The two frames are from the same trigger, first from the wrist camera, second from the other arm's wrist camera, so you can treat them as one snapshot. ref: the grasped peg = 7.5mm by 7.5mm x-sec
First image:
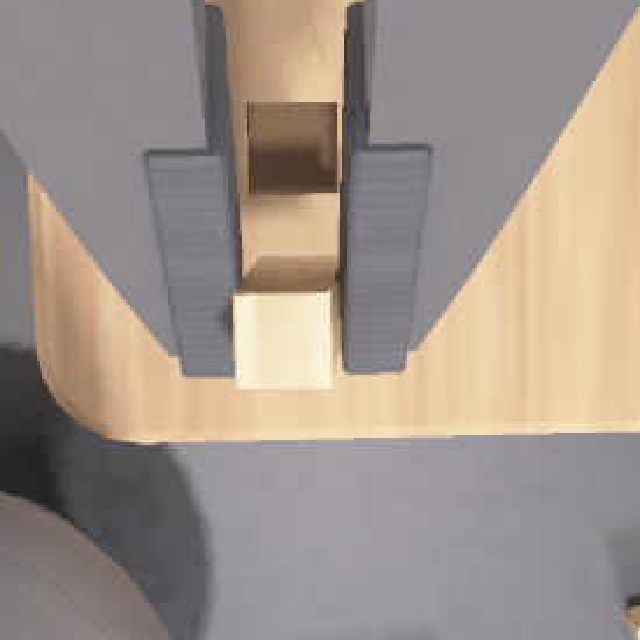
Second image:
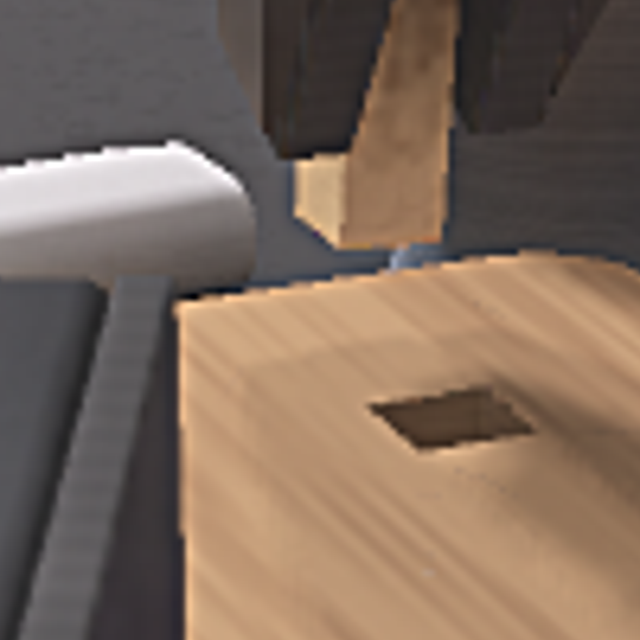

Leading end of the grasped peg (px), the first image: (301, 296)
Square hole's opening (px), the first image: (292, 148)
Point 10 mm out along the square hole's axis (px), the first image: (293, 153)
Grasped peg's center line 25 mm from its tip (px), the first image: (285, 332)
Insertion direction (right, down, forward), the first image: [-0.02, -0.18, 0.98]
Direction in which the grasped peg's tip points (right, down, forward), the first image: [0.03, -0.18, 0.98]
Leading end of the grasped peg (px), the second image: (368, 229)
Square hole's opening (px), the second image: (453, 418)
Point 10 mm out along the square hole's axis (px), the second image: (455, 275)
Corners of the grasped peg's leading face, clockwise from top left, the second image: (295, 216), (396, 208), (441, 243), (339, 251)
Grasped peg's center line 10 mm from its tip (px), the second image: (377, 87)
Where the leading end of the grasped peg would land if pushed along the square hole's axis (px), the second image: (367, 352)
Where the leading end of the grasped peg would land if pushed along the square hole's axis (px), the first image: (301, 285)

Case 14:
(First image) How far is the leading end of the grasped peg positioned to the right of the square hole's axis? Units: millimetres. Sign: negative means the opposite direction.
0.7

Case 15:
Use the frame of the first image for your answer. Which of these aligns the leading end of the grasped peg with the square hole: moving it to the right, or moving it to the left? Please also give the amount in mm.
Left, 0.7 mm

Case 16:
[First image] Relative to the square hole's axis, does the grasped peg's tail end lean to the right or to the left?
Left

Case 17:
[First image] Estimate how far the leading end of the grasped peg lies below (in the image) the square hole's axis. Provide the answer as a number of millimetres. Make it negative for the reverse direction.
13.0

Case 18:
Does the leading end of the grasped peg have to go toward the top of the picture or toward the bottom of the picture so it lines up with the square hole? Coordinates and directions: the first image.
Up
